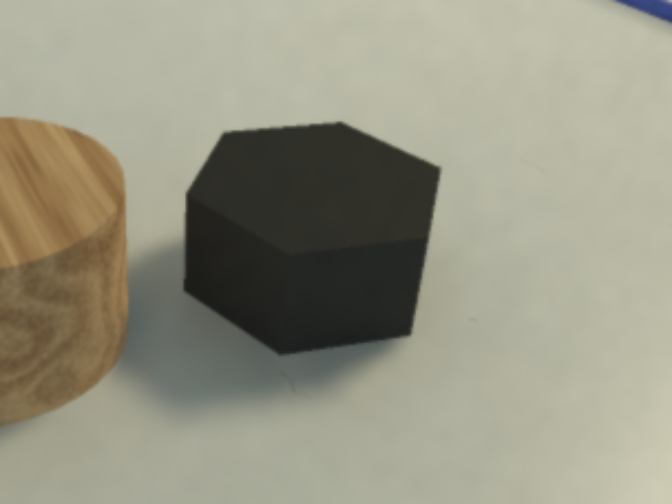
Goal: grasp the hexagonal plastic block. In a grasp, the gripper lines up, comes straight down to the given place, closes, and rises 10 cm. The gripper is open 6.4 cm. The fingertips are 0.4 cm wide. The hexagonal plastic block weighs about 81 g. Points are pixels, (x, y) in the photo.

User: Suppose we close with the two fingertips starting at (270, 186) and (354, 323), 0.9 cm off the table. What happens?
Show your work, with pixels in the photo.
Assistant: Way in: clear.
The fingers overlap it by 2.1 cm from their tips.
Width at the pads: 5.8 cm
Once gripped, the pads press on it head-on.
Weight: about 81 g
Center of mass: (313, 229), 0.1 cm horizontally from the middle of where it's gripped
The pads can hold that.
Answer: It's held firmly, and lifts cleanly.
